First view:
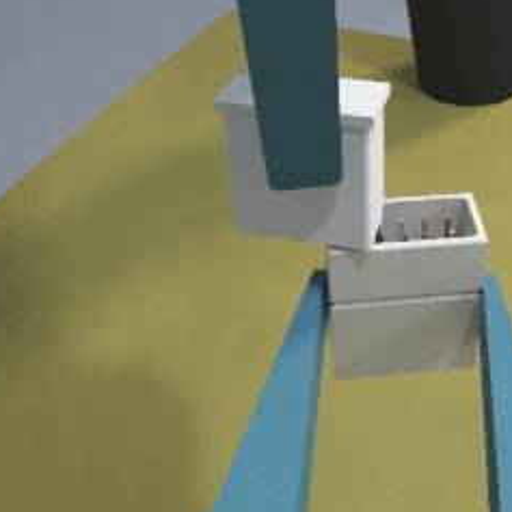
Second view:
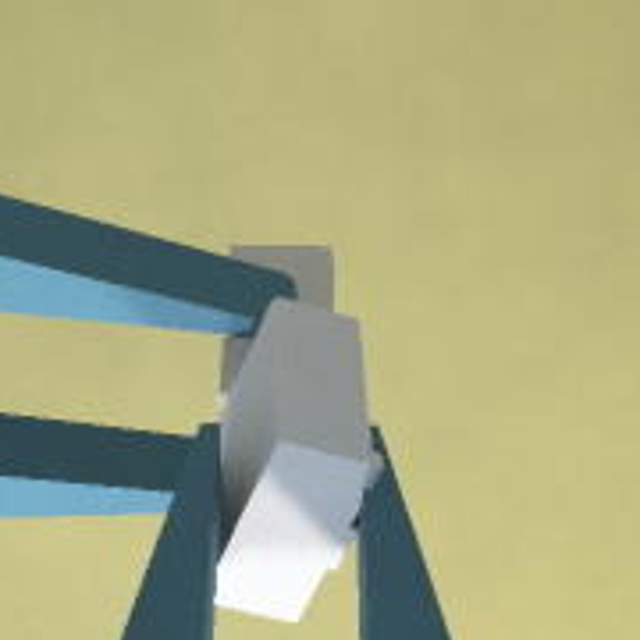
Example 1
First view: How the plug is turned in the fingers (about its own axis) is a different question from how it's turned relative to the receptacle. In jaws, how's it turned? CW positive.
+20°
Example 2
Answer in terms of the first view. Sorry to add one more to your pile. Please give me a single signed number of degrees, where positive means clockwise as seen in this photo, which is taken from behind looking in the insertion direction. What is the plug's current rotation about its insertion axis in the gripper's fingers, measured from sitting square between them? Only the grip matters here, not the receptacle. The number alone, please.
20
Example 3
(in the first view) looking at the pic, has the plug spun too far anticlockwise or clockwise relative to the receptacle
clockwise
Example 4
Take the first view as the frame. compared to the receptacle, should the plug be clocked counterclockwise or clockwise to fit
counterclockwise
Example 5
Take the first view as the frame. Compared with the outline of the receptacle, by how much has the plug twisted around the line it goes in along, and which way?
Clockwise, 20°.
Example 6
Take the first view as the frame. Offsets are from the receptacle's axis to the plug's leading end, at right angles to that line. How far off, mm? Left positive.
16 mm
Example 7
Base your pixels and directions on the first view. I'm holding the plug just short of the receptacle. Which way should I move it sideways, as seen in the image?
Right.
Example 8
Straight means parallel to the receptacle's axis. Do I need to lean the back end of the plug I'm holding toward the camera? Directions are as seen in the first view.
Yes.
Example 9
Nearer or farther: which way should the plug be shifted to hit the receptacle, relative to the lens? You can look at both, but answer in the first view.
Farther
